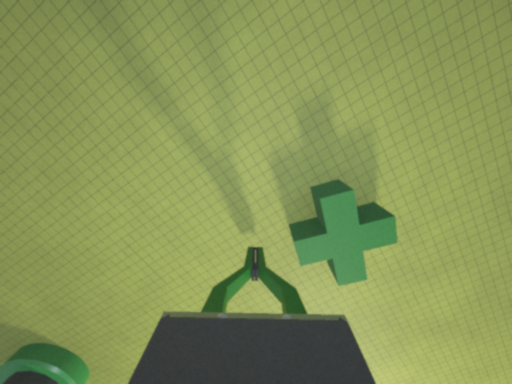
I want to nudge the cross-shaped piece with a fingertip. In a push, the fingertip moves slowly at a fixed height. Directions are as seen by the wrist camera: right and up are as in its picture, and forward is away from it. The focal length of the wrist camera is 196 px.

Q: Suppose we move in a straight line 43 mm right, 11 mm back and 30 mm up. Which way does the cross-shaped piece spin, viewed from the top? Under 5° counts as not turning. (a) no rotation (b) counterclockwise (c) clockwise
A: c
